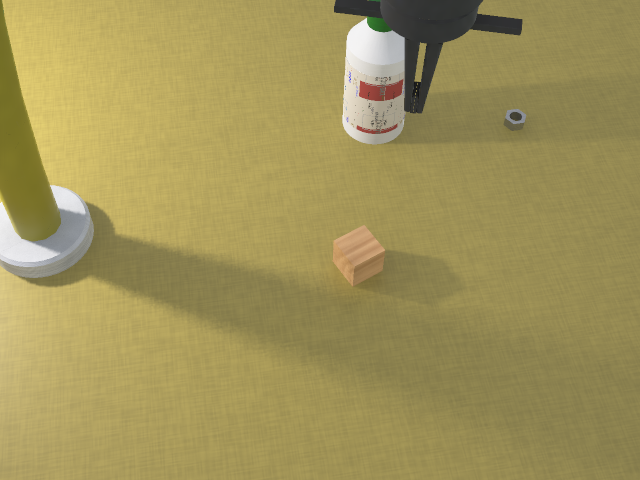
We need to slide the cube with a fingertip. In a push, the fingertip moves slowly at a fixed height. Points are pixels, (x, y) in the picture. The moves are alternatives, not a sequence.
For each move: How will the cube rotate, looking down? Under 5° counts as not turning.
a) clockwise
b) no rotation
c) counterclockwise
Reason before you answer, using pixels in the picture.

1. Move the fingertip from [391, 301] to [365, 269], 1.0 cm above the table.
Center of mass: [358, 255]
The line of the push goes through the center of mass.
That leaves almost no lever to turn it.
Answer: b

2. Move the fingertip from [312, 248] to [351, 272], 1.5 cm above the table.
Center of mass: [358, 255]
Looking along the push, its line passes 1.7 cm right of the center of mass.
Pushing on the right turns it counterclockwise.
Answer: c

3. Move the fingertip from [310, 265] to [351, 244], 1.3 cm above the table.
Center of mass: [358, 255]
Looking along the push, its line passes 1.5 cm left of the center of mass.
Pushing on the left turns it clockwise.
Answer: a

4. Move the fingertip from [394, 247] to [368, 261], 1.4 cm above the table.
Center of mass: [358, 255]
Looking along the push, its line passes 0.9 cm left of the center of mass.
Pushing on the left turns it clockwise.
Answer: a

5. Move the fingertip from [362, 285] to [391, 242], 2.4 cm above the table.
Center of mass: [358, 255]
Looking along the push, its line passes 2.0 cm right of the center of mass.
Pushing on the right turns it counterclockwise.
Answer: c

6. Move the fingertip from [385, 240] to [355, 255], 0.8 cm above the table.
Center of mass: [358, 255]
Looking along the push, its line passes 0.6 cm right of the center of mass.
Pushing on the right turns it counterclockwise.
Answer: c

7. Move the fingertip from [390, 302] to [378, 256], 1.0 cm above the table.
Center of mass: [358, 255]
Looking along the push, its line passes 1.9 cm right of the center of mass.
Pushing on the right turns it counterclockwise.
Answer: c

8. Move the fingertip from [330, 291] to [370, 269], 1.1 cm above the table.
Center of mass: [358, 255]
Looking along the push, its line passes 1.5 cm right of the center of mass.
Pushing on the right turns it counterclockwise.
Answer: c
